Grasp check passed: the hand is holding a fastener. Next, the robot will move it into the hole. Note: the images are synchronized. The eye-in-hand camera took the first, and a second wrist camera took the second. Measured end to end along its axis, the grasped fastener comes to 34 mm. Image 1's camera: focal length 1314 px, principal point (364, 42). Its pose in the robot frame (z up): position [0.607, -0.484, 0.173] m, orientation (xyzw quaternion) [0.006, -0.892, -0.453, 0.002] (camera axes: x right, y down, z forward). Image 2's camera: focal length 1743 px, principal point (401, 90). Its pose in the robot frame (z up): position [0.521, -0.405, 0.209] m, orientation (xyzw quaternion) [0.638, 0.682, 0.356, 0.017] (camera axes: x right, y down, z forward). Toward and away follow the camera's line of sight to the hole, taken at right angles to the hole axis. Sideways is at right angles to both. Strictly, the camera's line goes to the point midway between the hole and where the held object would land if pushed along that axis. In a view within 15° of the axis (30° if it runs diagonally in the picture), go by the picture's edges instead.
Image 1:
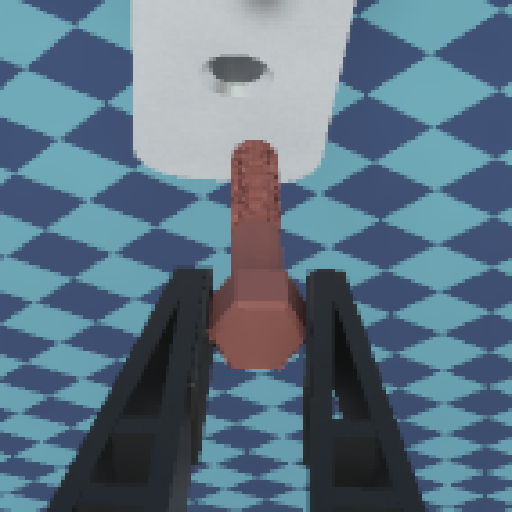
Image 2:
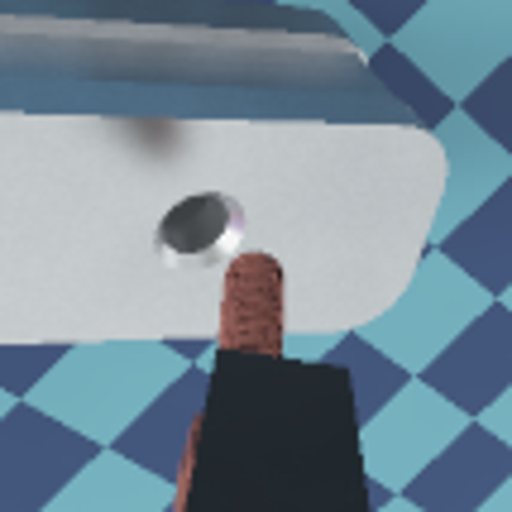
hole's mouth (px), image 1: (236, 76)
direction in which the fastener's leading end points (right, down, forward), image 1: [-0.09, -0.49, 0.87]
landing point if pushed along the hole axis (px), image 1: (259, 80)
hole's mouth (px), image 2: (200, 231)
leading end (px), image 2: (255, 276)
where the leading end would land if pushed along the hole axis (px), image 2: (211, 207)
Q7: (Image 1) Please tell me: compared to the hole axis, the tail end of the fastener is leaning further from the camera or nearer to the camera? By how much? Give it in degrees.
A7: 25° nearer
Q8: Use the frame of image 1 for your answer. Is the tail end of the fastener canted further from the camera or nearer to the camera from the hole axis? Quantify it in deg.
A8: 25° nearer
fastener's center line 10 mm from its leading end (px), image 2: (251, 333)
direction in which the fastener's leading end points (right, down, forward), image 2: [-0.04, -0.42, 0.91]
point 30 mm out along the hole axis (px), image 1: (221, 284)
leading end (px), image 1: (254, 157)
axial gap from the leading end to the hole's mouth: 12 mm
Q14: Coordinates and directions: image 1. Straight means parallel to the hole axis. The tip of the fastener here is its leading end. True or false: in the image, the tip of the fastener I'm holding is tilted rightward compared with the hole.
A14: False
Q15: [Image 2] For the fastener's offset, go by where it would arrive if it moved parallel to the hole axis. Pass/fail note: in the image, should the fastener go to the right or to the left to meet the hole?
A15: To the left
